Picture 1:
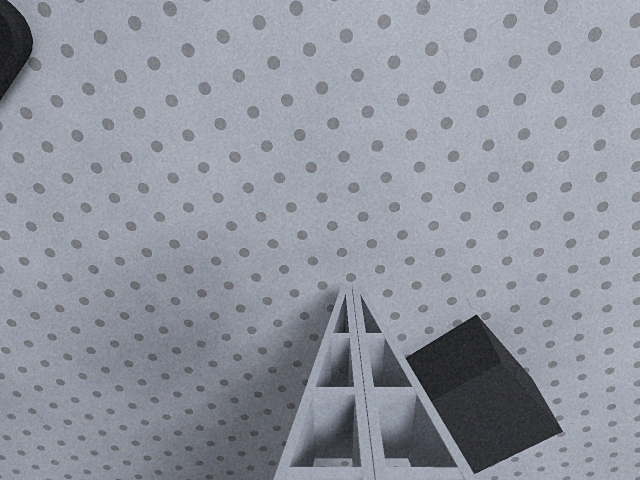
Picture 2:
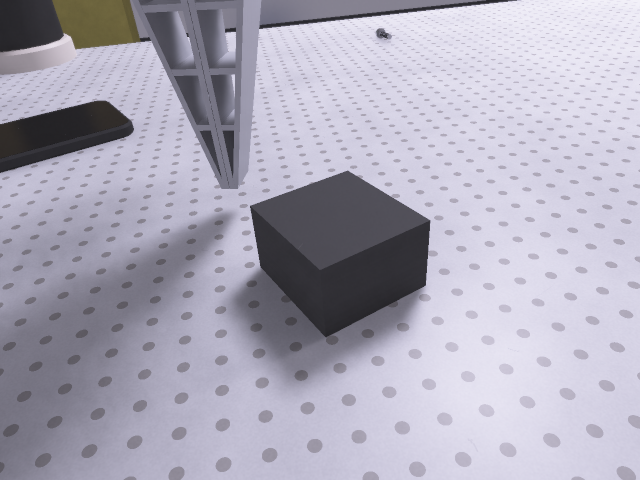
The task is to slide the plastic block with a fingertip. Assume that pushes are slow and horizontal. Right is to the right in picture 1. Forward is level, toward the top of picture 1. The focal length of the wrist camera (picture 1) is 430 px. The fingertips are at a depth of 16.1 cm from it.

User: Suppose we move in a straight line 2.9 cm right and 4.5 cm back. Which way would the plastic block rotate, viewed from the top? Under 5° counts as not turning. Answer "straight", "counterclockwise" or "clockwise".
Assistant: counterclockwise
